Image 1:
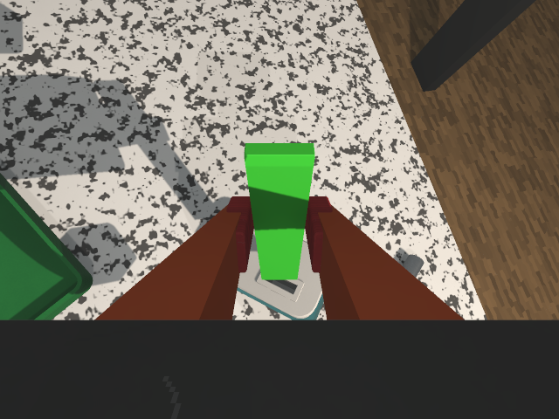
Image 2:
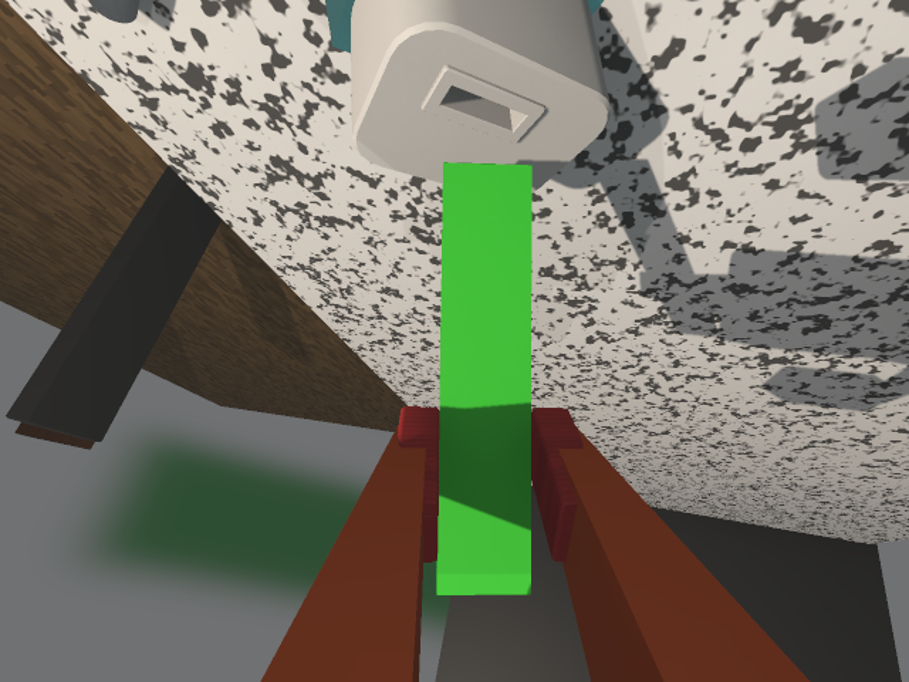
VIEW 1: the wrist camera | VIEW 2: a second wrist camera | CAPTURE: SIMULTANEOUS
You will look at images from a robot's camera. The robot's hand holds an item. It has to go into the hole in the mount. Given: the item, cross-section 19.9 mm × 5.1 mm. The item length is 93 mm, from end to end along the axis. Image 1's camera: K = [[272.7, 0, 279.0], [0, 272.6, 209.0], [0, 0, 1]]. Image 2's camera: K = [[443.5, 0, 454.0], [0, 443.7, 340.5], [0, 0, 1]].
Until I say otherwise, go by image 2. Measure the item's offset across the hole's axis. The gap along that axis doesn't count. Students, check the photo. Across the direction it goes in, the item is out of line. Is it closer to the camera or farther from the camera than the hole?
Farther
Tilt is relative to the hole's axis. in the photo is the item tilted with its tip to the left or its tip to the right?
right
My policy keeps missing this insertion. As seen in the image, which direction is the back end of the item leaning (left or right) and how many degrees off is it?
Left, 7 degrees
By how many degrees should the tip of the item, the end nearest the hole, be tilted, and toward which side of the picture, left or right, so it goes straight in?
7° to the left
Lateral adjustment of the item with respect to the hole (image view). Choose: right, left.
Right
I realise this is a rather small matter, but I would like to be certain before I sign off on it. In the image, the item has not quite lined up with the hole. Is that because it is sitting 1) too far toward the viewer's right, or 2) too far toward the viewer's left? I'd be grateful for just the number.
2
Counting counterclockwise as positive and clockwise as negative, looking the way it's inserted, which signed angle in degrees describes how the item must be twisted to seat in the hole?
-27°
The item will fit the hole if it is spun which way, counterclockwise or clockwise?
clockwise
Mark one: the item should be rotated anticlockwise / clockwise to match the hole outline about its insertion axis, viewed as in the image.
clockwise
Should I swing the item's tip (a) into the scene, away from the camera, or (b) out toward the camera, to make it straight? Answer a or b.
a
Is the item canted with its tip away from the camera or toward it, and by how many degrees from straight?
Tip toward the camera, 12°
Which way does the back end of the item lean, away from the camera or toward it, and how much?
Away from the camera, 12 degrees.
